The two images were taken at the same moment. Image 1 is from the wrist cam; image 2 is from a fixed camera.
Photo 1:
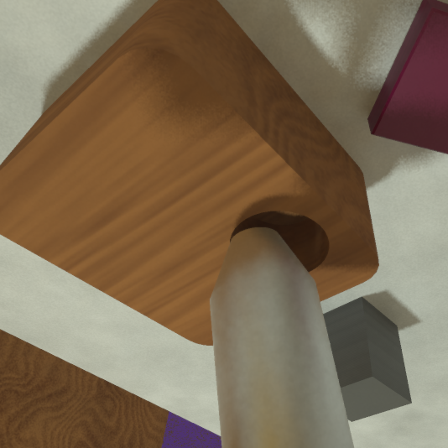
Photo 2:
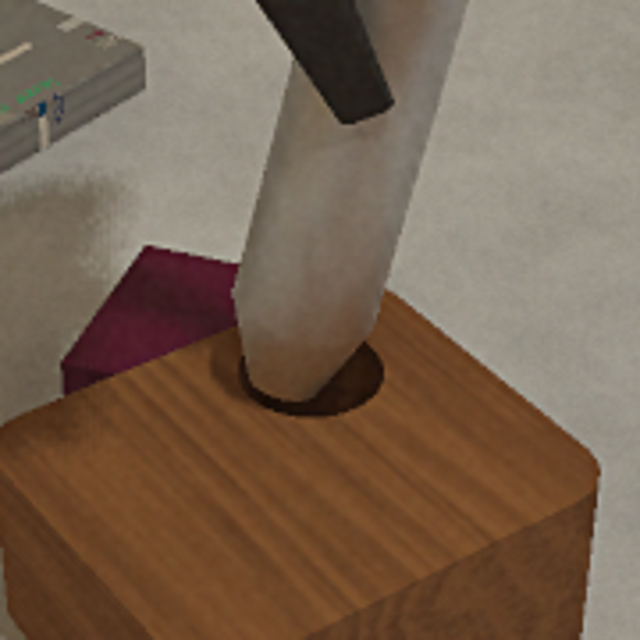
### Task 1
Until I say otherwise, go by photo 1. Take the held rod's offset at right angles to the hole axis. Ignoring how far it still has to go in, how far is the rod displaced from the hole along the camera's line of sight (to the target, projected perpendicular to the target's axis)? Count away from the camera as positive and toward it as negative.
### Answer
-4.0 mm
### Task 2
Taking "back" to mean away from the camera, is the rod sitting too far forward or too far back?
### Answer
too far forward
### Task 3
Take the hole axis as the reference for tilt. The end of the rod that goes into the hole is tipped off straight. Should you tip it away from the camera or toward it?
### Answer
away
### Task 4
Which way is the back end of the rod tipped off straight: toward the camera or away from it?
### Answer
The back end is tipped away from the camera.
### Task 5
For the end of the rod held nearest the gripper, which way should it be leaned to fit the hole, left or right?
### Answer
left
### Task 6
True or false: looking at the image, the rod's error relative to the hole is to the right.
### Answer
False
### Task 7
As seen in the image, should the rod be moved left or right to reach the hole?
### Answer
Right
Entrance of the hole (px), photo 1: (279, 247)
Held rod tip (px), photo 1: (255, 240)
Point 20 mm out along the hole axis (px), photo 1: (276, 312)
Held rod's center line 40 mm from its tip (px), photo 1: (282, 410)
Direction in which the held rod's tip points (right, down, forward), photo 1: [-0.19, -0.81, 0.55]
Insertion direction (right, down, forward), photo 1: [0.00, -0.68, 0.74]
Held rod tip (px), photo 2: (283, 382)
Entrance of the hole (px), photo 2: (311, 371)
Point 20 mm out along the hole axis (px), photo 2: (311, 279)
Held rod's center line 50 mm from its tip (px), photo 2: (354, 121)
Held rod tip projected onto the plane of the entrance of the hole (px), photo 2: (283, 391)
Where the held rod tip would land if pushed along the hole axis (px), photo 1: (255, 234)
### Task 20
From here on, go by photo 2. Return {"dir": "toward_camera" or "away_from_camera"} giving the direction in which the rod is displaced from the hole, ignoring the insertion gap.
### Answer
{"dir": "toward_camera"}
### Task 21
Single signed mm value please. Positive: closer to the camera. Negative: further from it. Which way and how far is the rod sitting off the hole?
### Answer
5.8
